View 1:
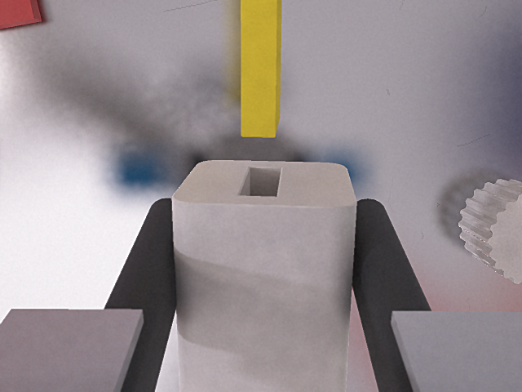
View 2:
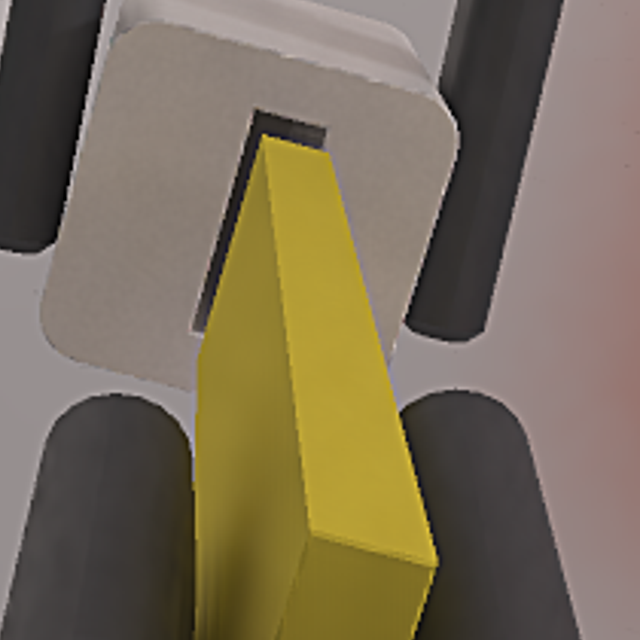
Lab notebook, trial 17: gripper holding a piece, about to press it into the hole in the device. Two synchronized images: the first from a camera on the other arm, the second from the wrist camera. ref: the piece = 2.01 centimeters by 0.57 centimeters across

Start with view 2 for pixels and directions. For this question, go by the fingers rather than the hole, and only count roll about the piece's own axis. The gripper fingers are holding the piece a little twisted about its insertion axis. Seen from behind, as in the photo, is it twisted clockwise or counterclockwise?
Clockwise

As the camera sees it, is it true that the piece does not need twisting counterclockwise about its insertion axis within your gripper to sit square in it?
No
